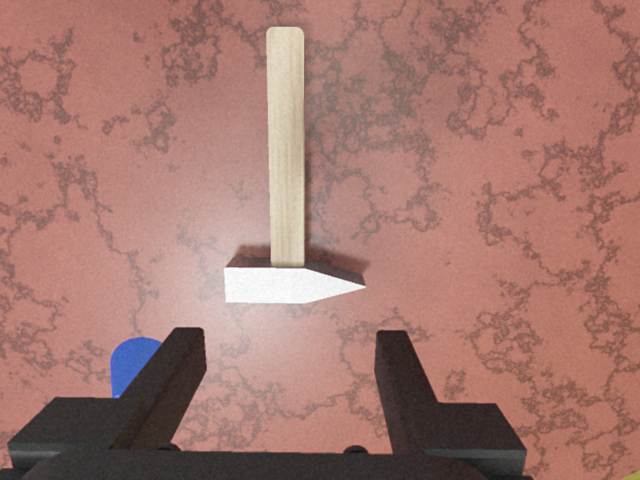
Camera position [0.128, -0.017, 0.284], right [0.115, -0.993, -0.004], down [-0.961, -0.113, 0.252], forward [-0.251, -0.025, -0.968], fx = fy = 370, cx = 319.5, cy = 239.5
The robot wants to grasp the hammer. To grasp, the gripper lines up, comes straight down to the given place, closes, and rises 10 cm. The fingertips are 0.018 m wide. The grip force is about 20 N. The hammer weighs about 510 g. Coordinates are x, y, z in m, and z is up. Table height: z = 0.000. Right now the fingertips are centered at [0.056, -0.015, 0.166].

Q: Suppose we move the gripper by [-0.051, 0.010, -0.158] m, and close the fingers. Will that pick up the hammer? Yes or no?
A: No

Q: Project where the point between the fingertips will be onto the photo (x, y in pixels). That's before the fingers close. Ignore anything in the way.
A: [287, 299]
